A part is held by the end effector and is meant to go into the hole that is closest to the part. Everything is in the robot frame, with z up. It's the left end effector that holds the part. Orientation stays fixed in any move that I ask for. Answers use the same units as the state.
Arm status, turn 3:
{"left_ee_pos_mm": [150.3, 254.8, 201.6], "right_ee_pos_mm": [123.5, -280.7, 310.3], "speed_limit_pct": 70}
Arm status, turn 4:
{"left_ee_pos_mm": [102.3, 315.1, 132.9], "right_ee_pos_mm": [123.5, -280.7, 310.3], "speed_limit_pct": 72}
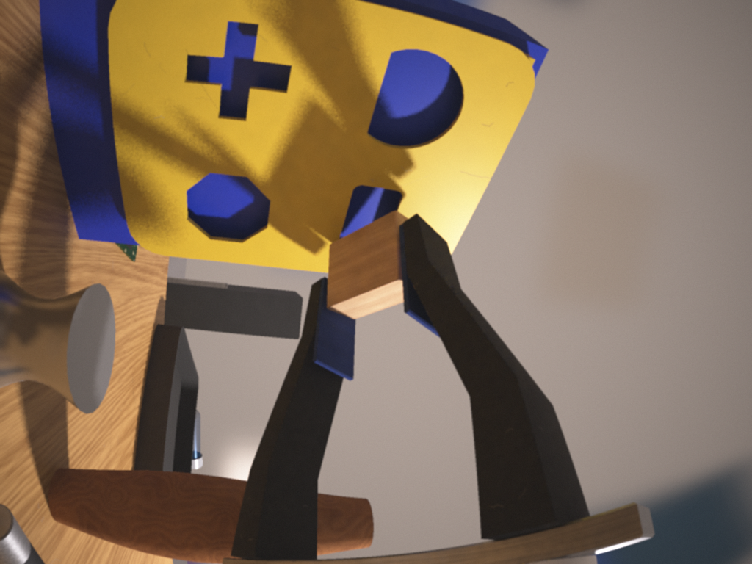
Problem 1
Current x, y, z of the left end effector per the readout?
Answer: [102.3, 315.1, 132.9]
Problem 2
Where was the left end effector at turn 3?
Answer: [150.3, 254.8, 201.6]
